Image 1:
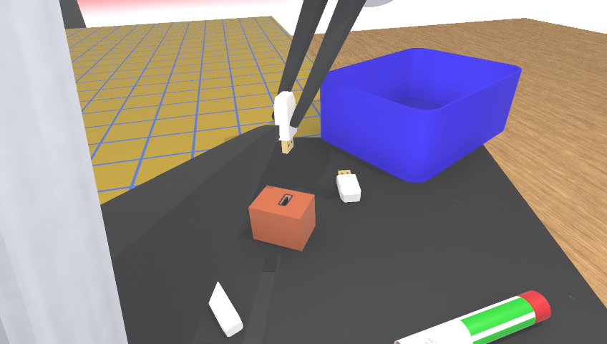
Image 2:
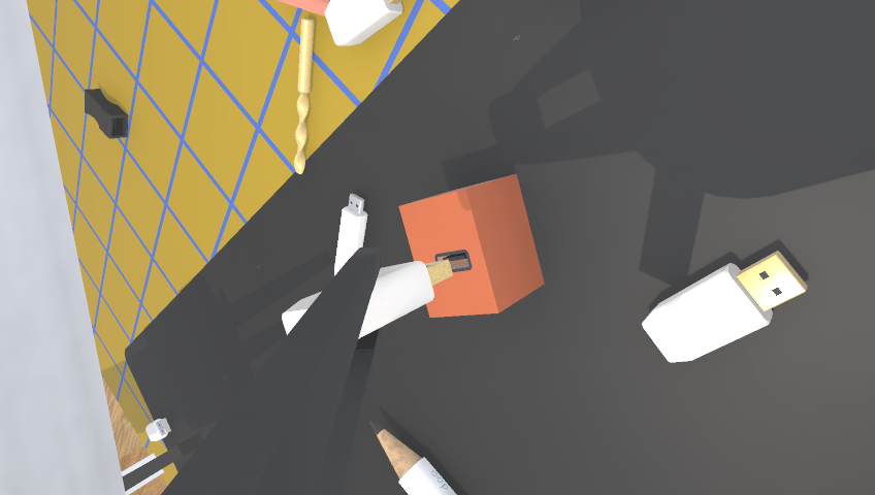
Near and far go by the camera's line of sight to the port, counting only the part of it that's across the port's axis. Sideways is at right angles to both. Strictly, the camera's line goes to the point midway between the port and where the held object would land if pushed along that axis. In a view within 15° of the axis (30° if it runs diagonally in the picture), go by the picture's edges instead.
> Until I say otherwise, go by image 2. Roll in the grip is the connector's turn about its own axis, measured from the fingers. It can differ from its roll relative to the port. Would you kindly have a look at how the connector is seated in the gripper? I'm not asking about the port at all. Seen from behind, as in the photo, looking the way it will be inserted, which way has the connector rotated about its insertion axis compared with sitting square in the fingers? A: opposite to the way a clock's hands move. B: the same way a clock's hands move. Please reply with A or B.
A
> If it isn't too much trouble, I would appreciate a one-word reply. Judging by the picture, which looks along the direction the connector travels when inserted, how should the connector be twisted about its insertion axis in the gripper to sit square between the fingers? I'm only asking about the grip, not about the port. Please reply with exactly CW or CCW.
CW
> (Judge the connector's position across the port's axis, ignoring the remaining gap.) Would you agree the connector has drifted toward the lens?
Yes
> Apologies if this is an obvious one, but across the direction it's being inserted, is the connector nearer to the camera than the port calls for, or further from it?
nearer
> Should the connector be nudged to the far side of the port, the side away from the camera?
Yes
